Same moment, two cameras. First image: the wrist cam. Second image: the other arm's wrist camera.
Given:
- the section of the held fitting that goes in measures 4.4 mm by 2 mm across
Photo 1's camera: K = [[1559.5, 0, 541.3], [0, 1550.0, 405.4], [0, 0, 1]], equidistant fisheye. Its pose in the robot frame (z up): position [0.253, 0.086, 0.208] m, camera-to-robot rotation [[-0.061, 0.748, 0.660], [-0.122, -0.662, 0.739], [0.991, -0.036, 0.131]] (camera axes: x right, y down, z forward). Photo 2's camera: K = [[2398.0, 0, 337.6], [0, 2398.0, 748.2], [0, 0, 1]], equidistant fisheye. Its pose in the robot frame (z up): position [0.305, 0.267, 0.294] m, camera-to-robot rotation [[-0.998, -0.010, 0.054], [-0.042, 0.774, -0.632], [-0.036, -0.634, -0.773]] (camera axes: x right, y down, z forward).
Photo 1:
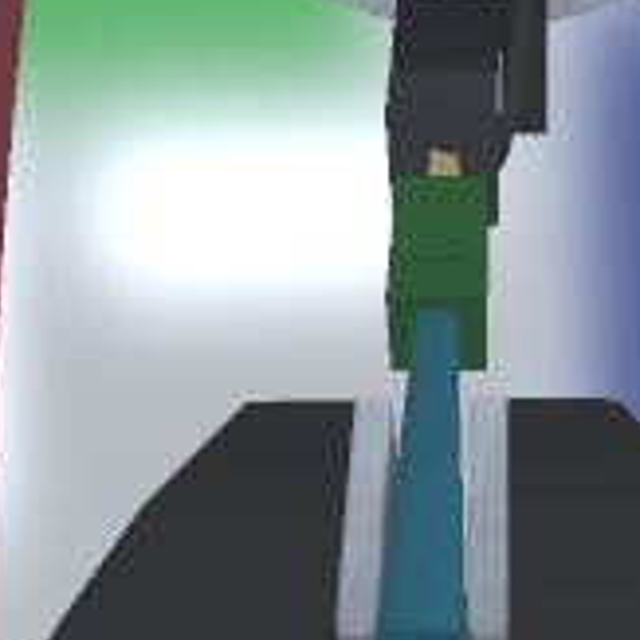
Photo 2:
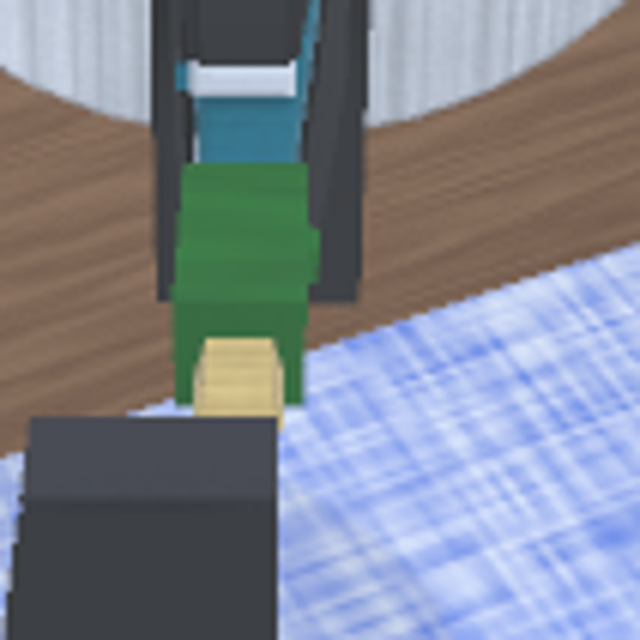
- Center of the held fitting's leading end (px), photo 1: (445, 172)
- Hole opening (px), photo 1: (443, 170)
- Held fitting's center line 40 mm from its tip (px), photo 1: (426, 597)
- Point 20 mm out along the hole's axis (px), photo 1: (436, 343)
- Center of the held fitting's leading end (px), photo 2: (237, 414)
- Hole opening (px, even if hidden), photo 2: (155, 489)
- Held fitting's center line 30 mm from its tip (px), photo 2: (249, 105)
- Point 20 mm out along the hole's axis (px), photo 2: (169, 251)
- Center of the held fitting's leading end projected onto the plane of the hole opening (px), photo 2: (235, 483)
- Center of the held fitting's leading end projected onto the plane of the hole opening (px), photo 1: (446, 132)
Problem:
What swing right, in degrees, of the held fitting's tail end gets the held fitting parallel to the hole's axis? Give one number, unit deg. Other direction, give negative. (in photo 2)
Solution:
-1
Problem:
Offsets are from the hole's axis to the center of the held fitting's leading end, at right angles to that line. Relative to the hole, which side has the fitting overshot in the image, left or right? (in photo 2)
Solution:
Right
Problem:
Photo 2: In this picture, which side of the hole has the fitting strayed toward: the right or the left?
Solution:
It has strayed toward the right.
